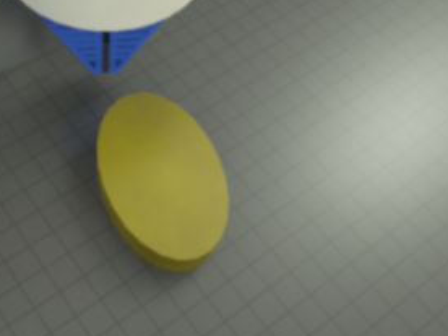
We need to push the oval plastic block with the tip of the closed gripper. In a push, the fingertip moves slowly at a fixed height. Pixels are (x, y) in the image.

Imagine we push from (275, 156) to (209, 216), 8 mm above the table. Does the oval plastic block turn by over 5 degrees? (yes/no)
yes
